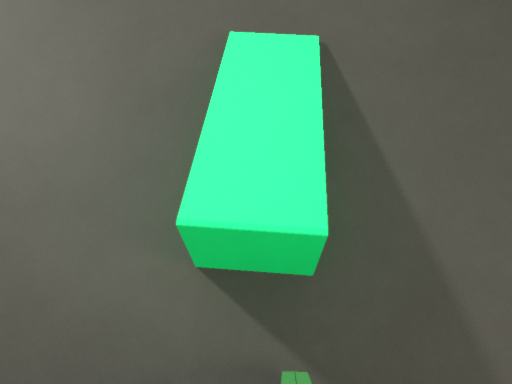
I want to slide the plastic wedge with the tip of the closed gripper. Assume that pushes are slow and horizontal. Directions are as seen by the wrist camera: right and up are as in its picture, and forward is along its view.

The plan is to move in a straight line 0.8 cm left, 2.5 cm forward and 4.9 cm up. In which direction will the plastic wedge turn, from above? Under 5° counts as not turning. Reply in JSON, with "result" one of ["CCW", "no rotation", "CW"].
{"result": "no rotation"}

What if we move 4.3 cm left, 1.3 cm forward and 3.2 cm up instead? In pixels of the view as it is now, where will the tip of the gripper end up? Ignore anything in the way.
(169, 273)
